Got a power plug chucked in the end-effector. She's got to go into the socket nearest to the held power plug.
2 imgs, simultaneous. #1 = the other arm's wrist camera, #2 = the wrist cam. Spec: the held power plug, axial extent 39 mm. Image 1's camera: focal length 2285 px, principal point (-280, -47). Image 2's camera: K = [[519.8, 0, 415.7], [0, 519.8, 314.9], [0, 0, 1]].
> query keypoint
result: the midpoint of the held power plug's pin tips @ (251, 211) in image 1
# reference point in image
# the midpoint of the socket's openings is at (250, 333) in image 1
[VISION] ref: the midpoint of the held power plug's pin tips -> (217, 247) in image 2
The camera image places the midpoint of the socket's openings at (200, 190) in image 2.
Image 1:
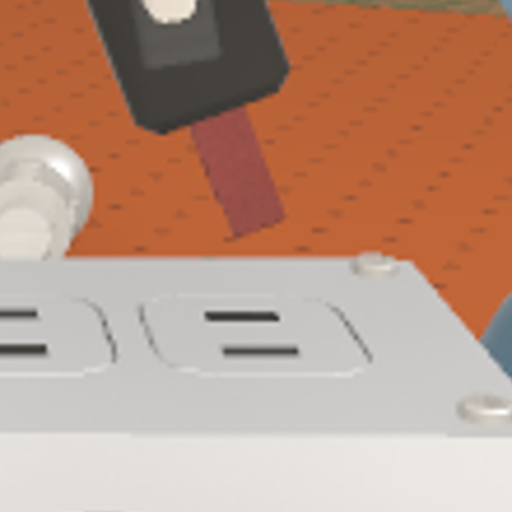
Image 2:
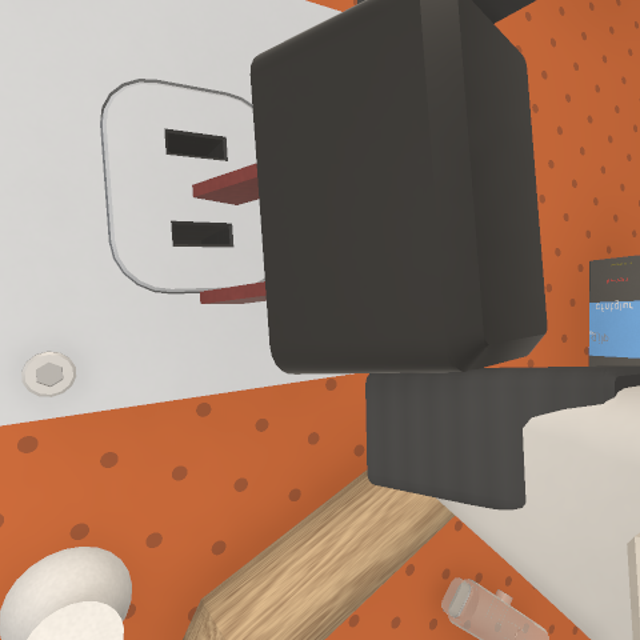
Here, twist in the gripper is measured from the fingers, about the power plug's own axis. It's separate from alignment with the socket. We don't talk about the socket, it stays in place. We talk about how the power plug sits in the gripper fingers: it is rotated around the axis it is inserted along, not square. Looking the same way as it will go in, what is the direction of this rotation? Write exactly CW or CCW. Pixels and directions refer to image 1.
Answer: CCW
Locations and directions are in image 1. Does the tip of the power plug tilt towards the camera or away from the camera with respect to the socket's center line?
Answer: away
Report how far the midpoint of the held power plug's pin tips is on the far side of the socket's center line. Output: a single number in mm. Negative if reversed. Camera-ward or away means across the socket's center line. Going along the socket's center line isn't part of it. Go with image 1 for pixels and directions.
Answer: 9.7
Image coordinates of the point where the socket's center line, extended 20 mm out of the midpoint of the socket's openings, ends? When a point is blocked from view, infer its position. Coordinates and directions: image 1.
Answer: (254, 161)
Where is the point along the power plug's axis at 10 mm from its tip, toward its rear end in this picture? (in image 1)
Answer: (221, 134)
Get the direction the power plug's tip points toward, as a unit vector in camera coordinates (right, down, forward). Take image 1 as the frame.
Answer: [0.38, 0.91, 0.16]
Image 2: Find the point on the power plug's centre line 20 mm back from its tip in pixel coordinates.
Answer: (339, 219)
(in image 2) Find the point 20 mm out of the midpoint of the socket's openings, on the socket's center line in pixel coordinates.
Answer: (245, 152)
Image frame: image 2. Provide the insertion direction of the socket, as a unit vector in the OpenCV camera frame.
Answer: [-0.59, 0.01, 0.81]
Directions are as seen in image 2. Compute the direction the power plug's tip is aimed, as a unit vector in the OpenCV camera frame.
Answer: [-0.84, 0.07, 0.54]
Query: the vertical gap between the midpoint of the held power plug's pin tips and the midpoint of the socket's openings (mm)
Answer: 11.6
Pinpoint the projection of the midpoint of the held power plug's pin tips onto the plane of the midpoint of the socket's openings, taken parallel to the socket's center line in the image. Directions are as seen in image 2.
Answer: (194, 256)
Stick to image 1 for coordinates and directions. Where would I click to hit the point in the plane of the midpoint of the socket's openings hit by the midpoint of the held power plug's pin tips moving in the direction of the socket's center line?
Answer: (249, 307)
